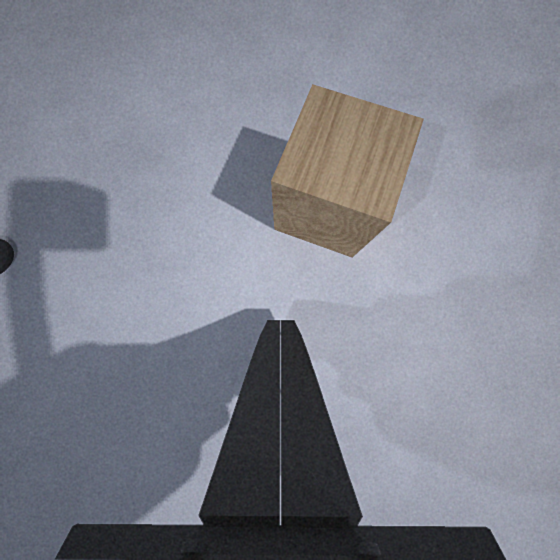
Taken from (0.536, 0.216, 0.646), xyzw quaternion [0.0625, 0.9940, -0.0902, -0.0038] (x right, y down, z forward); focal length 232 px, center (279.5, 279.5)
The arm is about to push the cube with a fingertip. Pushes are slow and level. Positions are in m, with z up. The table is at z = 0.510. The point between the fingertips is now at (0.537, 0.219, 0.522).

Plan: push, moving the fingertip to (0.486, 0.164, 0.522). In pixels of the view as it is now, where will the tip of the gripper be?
(357, 218)

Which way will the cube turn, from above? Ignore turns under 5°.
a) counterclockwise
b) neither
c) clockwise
a

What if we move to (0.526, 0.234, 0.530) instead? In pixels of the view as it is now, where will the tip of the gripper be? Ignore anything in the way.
(307, 358)
